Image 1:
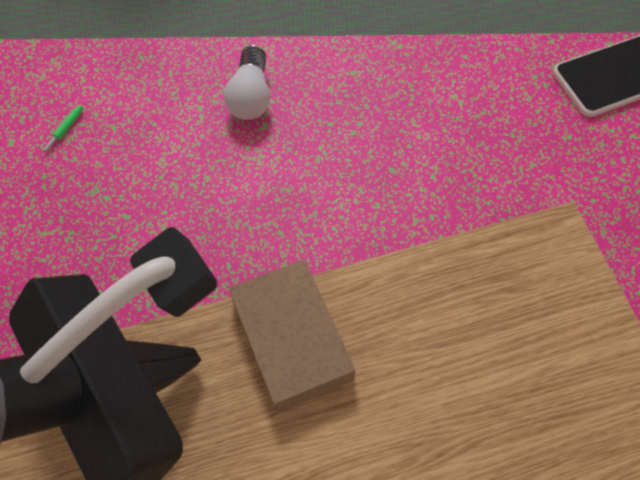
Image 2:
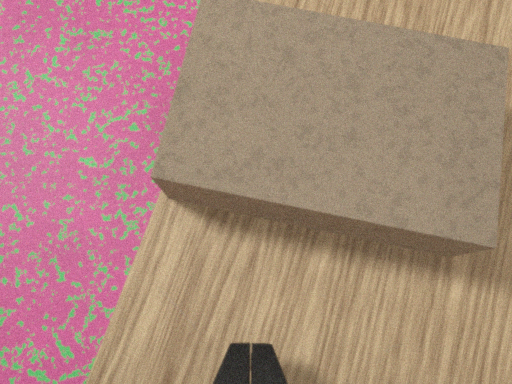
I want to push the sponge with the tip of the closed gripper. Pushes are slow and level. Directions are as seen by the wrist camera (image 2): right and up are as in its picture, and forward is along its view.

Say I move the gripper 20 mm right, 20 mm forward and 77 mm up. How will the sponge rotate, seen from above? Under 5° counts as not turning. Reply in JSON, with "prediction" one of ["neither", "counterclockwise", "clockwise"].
{"prediction": "clockwise"}
